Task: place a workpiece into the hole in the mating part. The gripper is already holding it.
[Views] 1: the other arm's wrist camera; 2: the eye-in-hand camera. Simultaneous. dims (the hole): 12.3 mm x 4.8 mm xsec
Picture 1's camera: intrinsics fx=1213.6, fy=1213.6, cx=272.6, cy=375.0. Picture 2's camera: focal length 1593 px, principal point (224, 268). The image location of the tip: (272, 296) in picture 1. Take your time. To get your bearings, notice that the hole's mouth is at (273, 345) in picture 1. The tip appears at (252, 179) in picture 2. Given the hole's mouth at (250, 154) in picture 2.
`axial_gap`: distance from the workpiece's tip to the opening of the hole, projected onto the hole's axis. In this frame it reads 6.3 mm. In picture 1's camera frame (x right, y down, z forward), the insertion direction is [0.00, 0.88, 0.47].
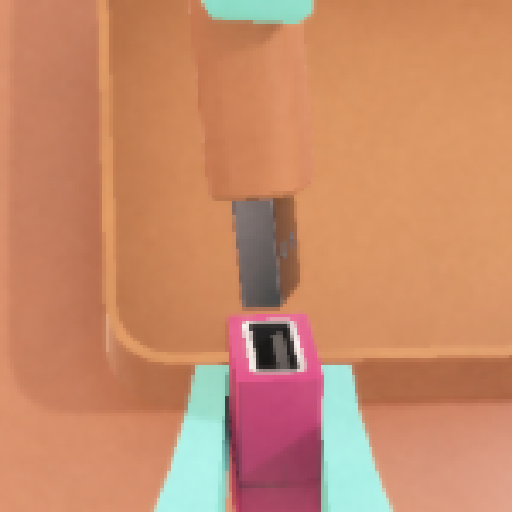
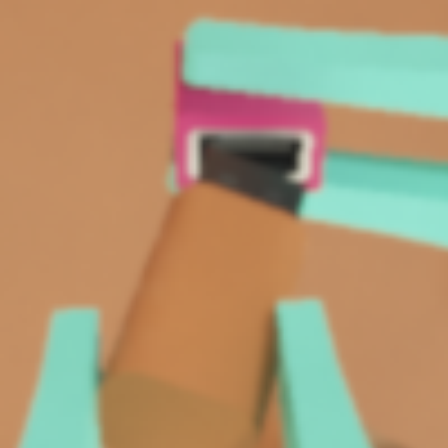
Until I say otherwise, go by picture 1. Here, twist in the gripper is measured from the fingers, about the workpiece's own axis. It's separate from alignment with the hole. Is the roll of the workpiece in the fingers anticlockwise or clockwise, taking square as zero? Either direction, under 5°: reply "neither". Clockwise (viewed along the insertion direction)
clockwise

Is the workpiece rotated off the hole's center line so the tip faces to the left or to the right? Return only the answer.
right

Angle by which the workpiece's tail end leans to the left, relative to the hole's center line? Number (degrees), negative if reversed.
5

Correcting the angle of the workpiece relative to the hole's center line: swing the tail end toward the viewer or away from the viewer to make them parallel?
toward

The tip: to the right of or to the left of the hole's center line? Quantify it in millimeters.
0.1 mm left

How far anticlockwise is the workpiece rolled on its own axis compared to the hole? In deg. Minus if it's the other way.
-16

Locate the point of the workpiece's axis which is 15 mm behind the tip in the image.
(260, 162)

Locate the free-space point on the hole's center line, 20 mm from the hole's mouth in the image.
(273, 179)

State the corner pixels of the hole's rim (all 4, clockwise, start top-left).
(248, 323), (288, 322), (300, 369), (257, 371)

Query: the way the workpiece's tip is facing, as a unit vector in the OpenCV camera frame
[0.09, 0.95, 0.29]

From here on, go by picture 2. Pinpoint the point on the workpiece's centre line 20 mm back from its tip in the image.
(222, 276)

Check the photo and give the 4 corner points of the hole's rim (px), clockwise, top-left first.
(197, 134), (304, 137), (301, 174), (196, 172)

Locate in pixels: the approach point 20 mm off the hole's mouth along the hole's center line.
(259, 236)

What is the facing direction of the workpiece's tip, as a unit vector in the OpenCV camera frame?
[0.17, -0.54, 0.82]

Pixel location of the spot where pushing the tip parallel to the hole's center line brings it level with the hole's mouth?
(250, 155)

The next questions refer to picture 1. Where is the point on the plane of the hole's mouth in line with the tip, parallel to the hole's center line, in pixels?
(272, 345)
